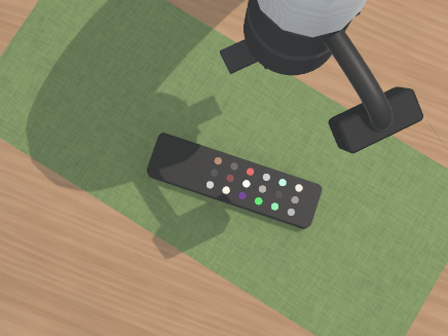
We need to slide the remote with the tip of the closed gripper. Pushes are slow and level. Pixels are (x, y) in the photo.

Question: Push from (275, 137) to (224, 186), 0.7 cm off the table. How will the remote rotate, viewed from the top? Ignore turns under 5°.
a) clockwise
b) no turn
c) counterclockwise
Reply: b
